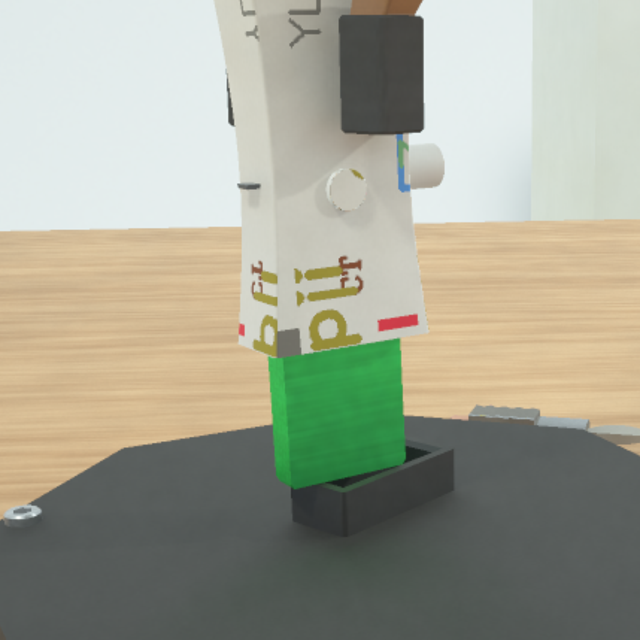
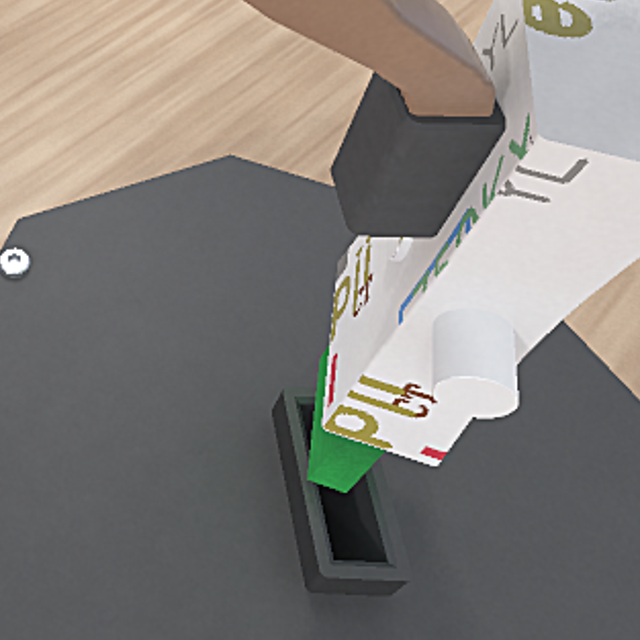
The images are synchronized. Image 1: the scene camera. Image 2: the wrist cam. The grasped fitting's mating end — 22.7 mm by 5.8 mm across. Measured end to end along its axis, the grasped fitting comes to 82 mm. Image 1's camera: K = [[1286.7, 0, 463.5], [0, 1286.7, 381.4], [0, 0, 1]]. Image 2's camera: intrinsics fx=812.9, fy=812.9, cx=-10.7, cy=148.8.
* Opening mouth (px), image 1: [374, 461]
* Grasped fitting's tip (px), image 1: [342, 472]
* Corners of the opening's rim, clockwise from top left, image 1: [309, 475], [403, 440], [435, 448], [343, 485]
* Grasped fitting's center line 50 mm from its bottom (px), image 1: [326, 186]
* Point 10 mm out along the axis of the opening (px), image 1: [373, 408]
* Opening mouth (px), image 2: [342, 475]
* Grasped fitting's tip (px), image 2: [330, 424]
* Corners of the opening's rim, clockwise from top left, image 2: [300, 401], [349, 403], [390, 561], [335, 558]
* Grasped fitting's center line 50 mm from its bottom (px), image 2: [461, 250]
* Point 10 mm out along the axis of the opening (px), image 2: [362, 451]
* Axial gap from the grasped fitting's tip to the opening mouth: 0.3 mm
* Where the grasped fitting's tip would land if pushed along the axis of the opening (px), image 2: [330, 424]
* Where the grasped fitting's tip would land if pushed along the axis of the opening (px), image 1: [342, 474]
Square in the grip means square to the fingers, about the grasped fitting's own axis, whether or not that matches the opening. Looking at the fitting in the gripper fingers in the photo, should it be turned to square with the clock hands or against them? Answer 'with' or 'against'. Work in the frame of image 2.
against
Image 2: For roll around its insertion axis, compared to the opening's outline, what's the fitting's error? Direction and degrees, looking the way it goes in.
Clockwise 18°
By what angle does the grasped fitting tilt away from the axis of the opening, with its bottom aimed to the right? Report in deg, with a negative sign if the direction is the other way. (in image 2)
-2
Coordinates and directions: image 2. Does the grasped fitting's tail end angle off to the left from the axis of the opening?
No
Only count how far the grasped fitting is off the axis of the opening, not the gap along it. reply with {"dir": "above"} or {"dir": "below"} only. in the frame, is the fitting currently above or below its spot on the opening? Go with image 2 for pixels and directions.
{"dir": "above"}
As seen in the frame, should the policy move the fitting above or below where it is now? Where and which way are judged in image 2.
Below
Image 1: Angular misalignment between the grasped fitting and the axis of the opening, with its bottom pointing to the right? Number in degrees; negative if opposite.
1
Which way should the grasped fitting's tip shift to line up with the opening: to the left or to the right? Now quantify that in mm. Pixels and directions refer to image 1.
Right, 5.8 mm
